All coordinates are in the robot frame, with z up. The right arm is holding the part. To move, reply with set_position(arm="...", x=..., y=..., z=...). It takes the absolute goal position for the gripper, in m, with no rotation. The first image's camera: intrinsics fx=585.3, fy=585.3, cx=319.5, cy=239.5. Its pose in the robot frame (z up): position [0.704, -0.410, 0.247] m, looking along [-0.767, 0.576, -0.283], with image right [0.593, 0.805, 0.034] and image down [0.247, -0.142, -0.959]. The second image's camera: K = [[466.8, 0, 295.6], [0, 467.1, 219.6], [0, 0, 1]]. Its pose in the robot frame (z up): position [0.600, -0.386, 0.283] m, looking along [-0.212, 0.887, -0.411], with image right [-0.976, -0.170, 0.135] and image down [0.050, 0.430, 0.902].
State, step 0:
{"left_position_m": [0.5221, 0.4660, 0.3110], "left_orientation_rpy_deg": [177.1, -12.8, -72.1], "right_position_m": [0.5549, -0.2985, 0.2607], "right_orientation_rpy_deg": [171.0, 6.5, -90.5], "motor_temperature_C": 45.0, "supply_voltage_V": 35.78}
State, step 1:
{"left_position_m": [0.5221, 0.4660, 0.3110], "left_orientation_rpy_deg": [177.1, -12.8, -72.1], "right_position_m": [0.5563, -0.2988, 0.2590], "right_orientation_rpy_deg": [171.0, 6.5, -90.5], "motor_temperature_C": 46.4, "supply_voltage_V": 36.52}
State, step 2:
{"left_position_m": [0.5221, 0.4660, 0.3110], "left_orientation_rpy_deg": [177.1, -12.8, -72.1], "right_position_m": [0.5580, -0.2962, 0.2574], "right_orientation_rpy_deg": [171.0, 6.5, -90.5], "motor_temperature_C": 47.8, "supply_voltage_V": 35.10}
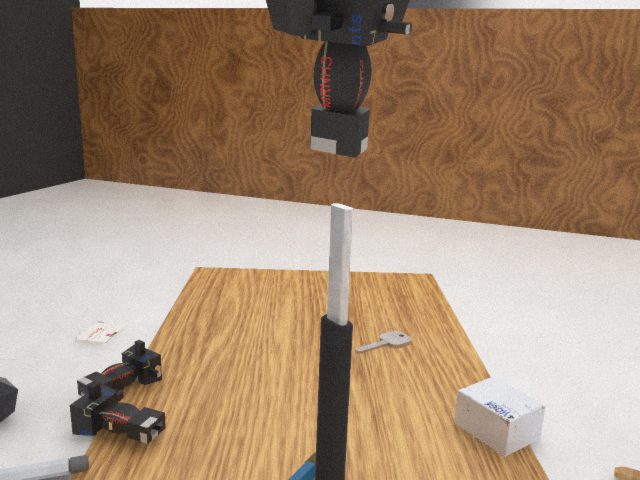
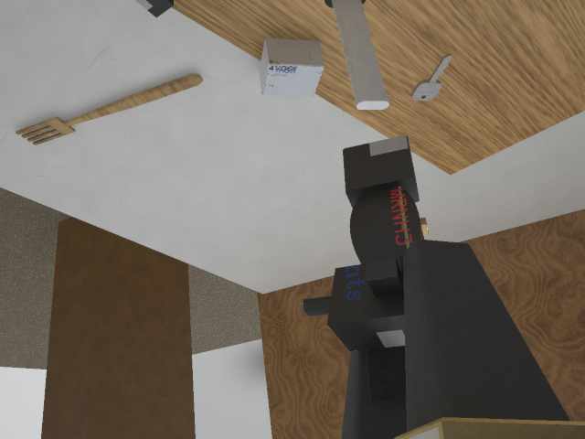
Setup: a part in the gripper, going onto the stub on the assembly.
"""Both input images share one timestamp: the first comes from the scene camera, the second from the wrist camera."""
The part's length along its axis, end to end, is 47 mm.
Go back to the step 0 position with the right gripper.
set_position(arm="right", x=0.5549, y=-0.2985, z=0.2607)

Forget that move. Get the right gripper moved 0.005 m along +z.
set_position(arm="right", x=0.5580, y=-0.2962, z=0.2624)
